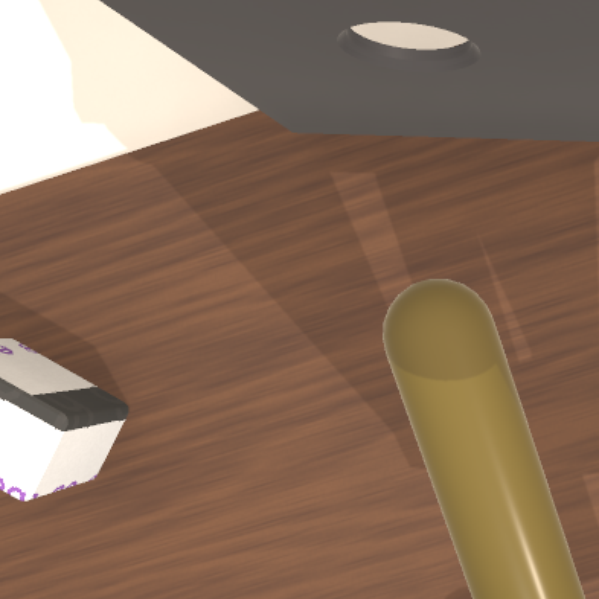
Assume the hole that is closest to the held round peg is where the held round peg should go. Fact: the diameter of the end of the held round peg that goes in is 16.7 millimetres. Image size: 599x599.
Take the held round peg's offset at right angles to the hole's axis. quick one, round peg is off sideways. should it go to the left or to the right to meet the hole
to the left

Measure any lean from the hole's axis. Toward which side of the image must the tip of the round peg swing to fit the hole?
Right

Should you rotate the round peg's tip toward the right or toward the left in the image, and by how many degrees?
Toward the right, 19.3°

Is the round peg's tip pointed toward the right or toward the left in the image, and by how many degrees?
Toward the left, 19.3°
